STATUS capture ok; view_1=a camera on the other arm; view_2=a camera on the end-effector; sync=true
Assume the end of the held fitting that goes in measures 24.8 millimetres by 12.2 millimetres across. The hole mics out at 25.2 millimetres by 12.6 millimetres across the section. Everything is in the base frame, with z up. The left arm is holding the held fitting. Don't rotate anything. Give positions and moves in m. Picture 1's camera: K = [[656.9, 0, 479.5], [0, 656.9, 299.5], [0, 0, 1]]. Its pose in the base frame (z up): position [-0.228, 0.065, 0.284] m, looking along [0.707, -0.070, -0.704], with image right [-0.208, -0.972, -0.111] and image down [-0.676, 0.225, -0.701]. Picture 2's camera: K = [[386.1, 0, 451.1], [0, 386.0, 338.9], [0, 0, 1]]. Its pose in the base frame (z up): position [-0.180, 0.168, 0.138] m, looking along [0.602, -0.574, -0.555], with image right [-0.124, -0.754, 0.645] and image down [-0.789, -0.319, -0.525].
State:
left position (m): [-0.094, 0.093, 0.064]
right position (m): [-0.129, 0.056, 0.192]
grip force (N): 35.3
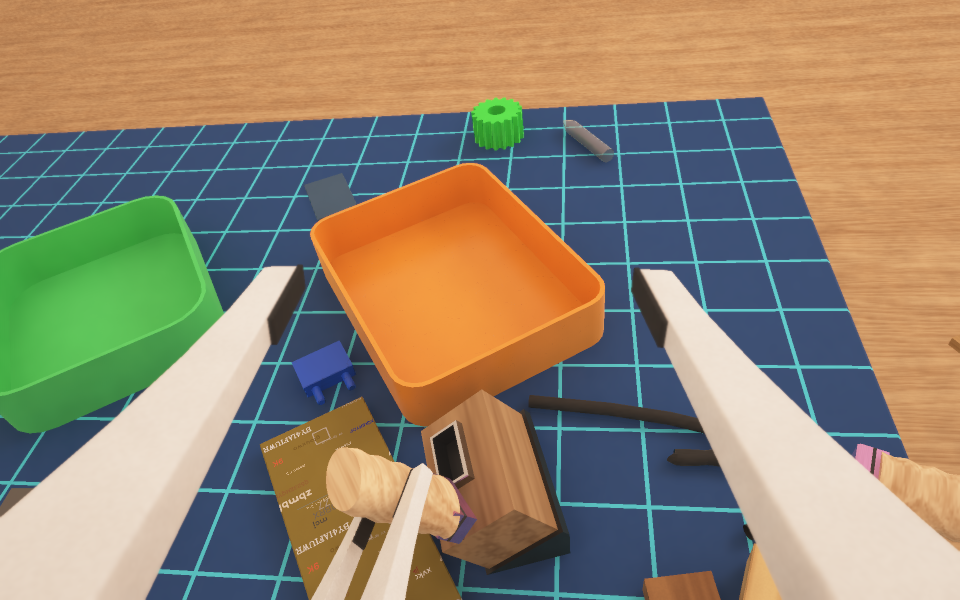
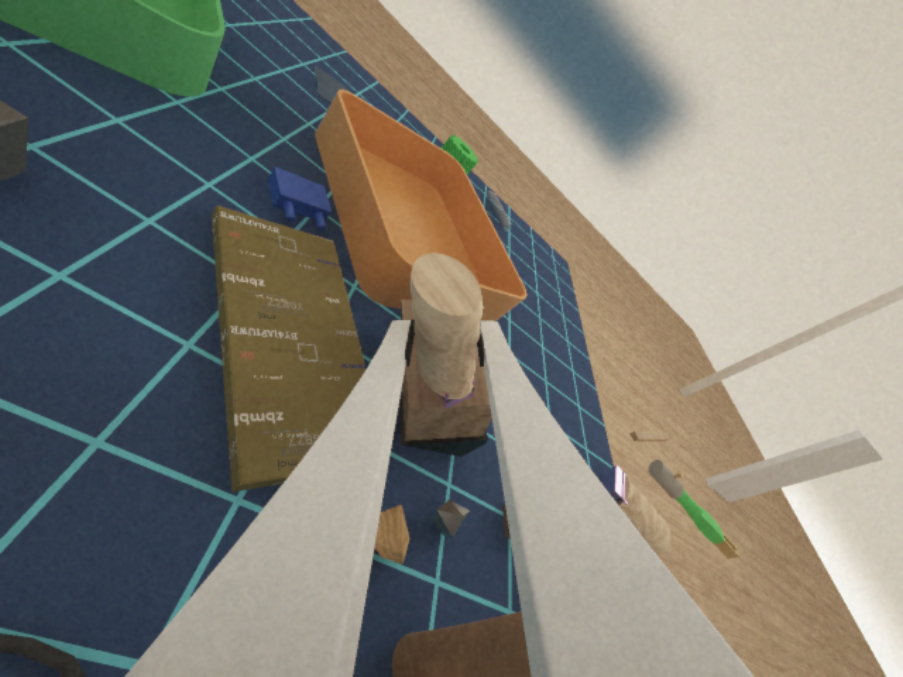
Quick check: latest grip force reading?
35.3 N

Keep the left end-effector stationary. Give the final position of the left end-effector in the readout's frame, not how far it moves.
[-0.094, 0.093, 0.064]

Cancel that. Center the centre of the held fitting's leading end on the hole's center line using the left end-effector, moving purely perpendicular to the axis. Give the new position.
[-0.067, 0.093, 0.064]
